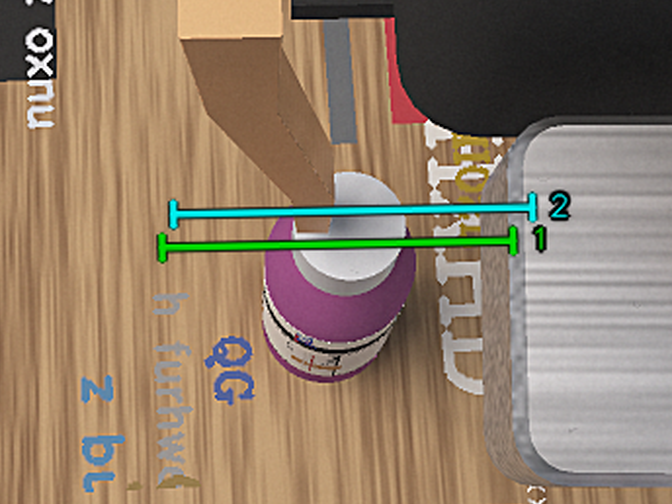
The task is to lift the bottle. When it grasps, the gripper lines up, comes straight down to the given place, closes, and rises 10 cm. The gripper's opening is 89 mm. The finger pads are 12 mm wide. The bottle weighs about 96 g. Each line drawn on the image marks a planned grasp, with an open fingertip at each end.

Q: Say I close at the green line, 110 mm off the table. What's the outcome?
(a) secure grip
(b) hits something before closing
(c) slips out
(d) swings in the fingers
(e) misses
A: a
